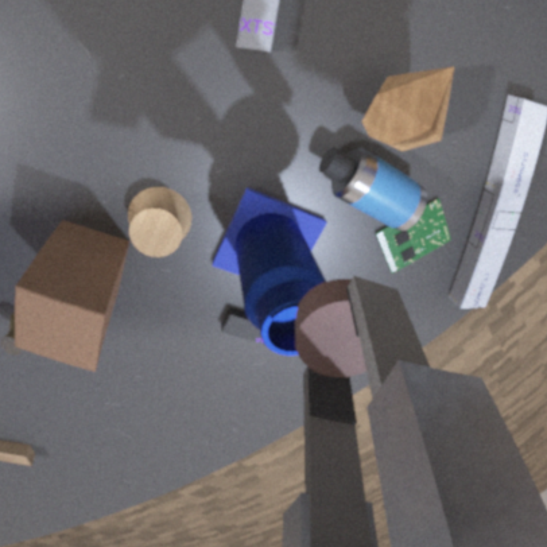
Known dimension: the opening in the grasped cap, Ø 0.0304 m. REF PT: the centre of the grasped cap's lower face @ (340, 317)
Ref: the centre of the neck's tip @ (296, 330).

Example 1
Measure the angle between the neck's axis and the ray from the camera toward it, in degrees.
41.5 degrees

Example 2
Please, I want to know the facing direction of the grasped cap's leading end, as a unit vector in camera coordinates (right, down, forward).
[0.02, -0.31, 0.95]

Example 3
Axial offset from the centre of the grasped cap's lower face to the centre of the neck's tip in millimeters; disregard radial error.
7.6 mm

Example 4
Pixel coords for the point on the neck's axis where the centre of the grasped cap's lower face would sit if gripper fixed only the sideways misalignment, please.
(300, 342)

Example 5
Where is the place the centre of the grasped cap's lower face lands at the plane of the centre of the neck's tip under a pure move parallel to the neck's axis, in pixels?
(335, 305)

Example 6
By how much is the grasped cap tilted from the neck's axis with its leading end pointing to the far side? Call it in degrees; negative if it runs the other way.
6.9

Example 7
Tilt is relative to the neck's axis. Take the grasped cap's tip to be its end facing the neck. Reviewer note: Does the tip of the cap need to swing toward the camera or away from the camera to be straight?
The tip needs to swing 6.9° toward the camera.

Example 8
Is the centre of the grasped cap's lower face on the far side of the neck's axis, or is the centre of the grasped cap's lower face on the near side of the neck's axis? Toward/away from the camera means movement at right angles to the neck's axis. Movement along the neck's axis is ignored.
Near side

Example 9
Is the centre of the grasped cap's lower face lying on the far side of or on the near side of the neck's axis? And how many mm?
Near side, 4.6 mm
